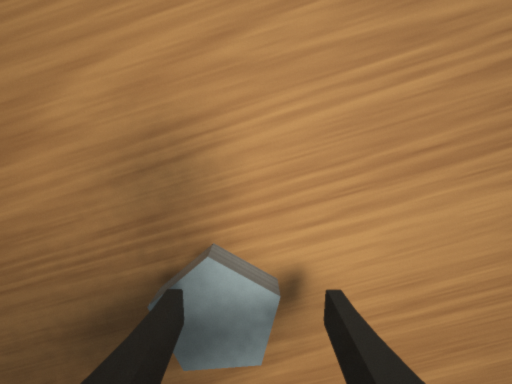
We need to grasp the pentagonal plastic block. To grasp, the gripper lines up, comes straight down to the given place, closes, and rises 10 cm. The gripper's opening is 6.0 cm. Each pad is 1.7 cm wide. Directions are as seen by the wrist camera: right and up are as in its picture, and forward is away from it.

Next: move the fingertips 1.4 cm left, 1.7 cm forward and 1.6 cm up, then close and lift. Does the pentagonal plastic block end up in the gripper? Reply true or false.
false

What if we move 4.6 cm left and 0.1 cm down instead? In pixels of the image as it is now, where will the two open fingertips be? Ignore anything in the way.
(76, 308) and (217, 308)

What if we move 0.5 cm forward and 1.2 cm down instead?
(187, 326) and (321, 326)

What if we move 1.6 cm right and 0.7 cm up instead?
(222, 288) and (363, 288)
